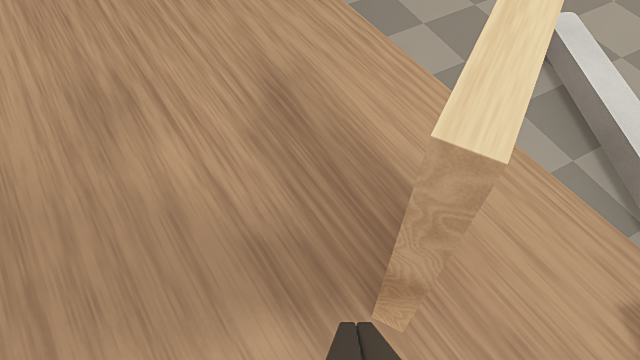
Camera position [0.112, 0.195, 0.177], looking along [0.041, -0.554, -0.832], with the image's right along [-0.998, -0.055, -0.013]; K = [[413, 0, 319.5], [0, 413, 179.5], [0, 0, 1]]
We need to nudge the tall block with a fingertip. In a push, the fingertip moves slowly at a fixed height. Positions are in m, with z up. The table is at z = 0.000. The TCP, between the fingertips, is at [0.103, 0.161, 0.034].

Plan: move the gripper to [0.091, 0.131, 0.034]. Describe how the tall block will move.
It slides, and turns clockwise by about 10° (seen from above).
